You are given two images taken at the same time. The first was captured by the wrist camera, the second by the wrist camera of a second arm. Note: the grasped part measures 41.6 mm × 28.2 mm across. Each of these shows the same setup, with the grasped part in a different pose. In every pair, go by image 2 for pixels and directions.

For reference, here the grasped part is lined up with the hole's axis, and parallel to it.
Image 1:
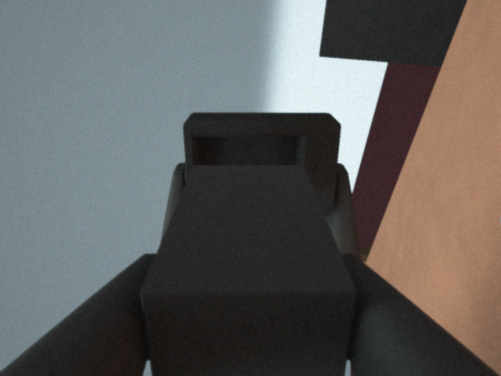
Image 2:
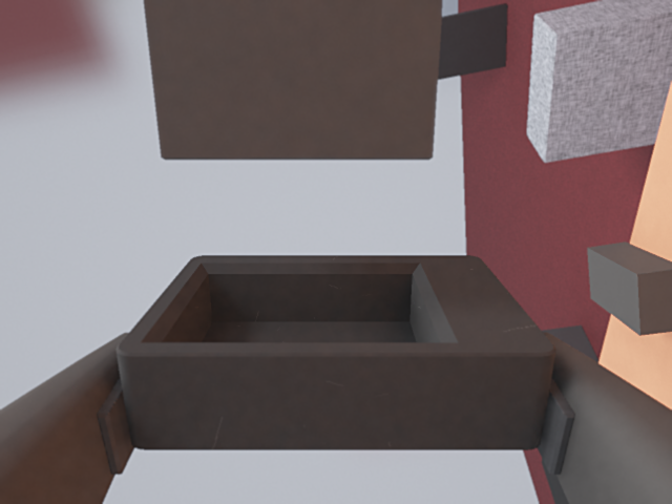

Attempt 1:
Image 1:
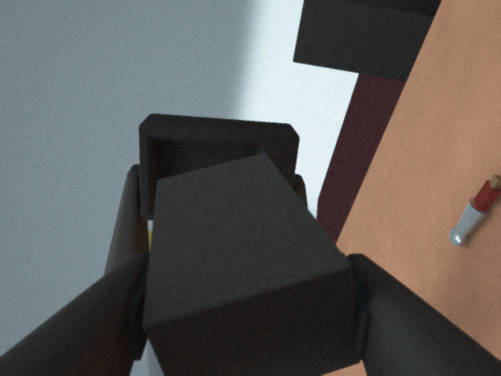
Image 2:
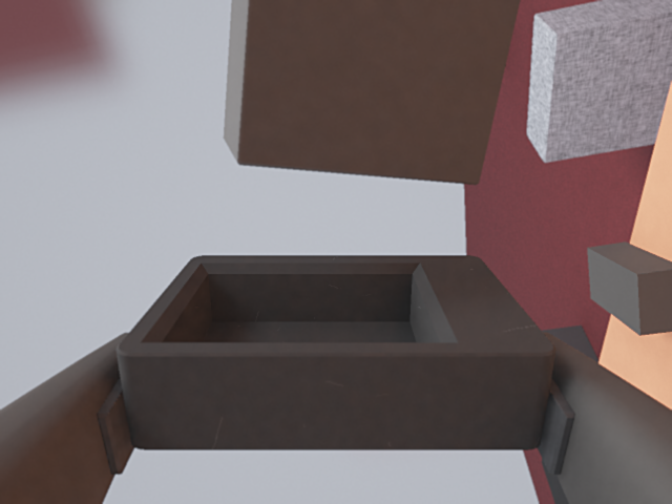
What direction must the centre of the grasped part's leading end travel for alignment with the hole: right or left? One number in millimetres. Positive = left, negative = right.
7
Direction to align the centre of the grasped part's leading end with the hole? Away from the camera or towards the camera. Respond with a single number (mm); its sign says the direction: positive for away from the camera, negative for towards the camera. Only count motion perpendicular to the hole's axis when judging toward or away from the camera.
-3

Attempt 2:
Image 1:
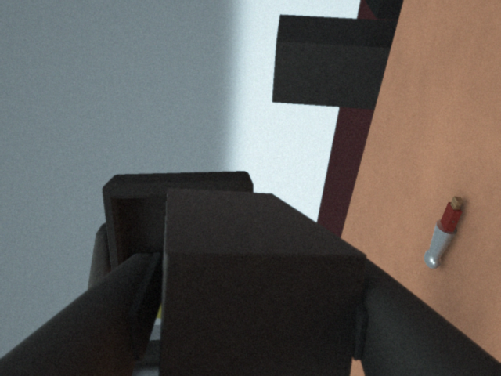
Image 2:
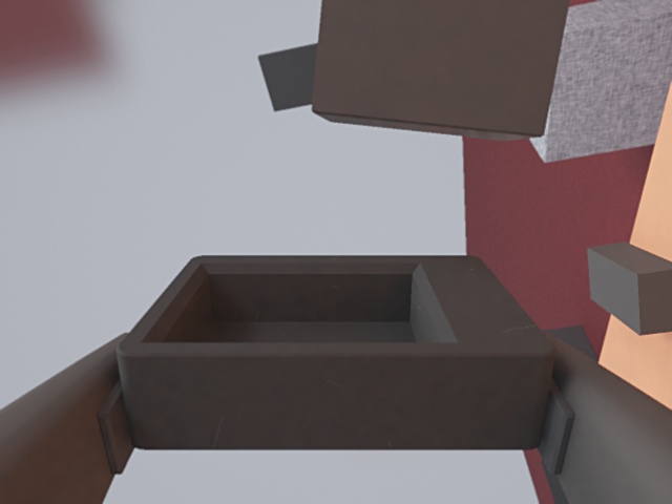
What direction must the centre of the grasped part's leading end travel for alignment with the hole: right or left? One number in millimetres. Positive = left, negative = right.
23
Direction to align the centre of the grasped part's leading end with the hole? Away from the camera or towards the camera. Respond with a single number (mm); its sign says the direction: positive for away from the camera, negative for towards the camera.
-16

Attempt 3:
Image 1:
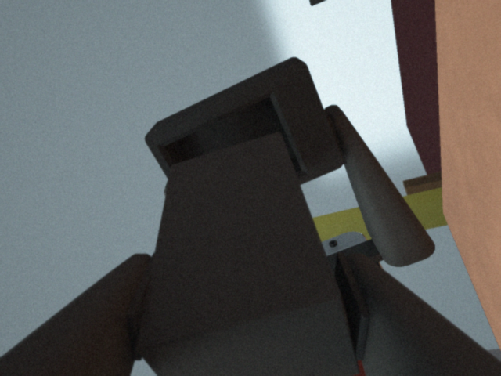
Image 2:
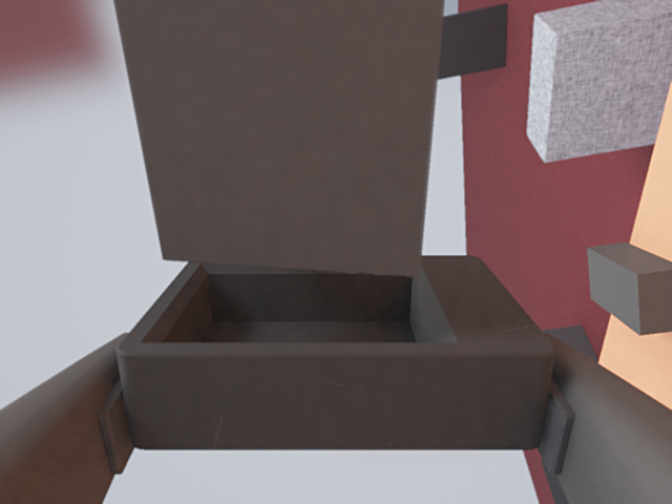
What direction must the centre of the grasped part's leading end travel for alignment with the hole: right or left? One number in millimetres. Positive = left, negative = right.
0
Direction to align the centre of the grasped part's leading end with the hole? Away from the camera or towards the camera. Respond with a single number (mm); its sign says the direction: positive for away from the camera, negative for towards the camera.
3
